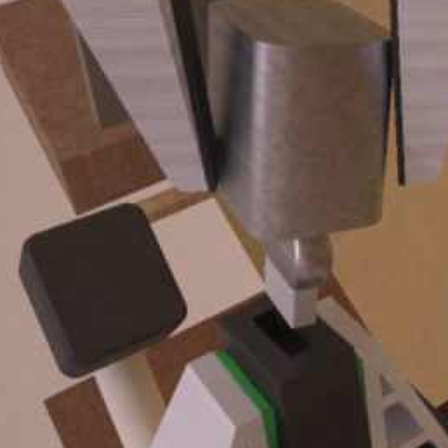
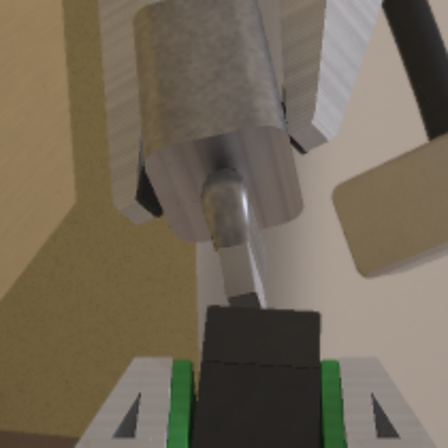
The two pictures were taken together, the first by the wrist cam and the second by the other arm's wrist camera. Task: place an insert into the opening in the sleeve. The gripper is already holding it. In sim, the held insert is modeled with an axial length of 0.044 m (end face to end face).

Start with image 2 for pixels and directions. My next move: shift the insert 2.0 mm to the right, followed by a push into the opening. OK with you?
Not yet. Swing the insert's tail end 12.6 deg to the right, pivoting on its tip. Turn it 8.3 deg anticlockwise, as seen from its tail end. Then make that move, and push it straight in.
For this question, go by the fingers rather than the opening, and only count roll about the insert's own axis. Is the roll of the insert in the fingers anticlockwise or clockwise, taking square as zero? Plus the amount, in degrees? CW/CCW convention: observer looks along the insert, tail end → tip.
anticlockwise, 28.1 deg
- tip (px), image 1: [289, 306]
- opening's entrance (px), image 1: [282, 331]
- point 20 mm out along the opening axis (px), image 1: [257, 220]
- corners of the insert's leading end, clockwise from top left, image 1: [265, 290], [286, 286], [315, 323], [292, 328]
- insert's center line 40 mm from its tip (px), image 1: [299, 47]
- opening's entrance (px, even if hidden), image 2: [263, 345]
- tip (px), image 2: [249, 315]
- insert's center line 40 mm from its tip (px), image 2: [209, 68]
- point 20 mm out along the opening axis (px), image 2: [272, 198]
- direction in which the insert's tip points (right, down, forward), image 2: [0.16, 0.72, -0.68]
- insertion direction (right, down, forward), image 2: [-0.06, 0.74, -0.67]
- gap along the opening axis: 3.5 mm
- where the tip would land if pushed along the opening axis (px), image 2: [246, 344]
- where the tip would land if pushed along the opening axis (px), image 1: [293, 324]
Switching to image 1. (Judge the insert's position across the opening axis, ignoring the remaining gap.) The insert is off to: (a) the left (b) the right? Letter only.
b
